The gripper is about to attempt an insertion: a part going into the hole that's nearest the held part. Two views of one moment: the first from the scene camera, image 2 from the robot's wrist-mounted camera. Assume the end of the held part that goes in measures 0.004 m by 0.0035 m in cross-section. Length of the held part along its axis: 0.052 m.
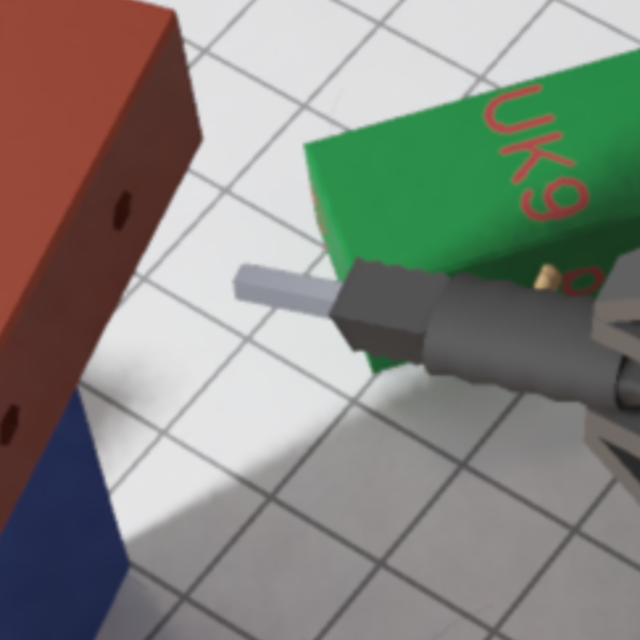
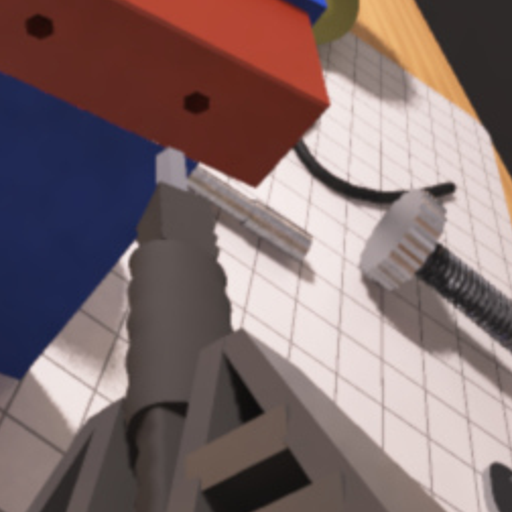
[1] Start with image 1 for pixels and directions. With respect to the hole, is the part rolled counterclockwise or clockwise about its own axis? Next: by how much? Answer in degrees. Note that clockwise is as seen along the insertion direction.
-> counterclockwise, 6 degrees
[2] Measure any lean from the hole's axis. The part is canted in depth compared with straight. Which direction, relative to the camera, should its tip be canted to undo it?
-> Toward the camera
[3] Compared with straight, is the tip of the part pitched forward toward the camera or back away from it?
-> The tip is pitched back away from the camera.
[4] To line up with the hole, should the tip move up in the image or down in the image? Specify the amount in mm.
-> up, 3 mm
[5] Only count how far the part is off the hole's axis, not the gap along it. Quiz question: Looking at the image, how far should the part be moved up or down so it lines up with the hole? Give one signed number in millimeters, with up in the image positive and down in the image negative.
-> +3 mm
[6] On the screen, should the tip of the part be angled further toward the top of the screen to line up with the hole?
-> Yes
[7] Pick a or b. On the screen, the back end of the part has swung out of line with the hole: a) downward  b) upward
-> b
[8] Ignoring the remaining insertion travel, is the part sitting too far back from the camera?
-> No.
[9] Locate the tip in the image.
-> [242, 281]
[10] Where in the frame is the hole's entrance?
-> [122, 210]
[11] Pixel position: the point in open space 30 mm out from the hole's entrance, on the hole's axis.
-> [424, 293]
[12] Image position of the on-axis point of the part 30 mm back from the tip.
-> [529, 340]
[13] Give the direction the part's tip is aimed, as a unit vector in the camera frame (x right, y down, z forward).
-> [-0.89, -0.18, 0.41]
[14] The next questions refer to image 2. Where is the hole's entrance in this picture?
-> [196, 103]
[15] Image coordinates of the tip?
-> [170, 160]
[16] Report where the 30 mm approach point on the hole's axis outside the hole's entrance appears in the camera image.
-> [198, 282]
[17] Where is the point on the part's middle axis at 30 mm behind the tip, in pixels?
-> [182, 333]
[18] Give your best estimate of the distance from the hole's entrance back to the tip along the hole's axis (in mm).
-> 14 mm
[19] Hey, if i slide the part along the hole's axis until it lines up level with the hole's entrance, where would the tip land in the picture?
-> [172, 91]
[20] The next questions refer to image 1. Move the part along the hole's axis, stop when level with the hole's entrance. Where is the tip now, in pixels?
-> [104, 243]
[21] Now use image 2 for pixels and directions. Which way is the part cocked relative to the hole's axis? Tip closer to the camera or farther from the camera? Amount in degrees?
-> farther, 14 degrees
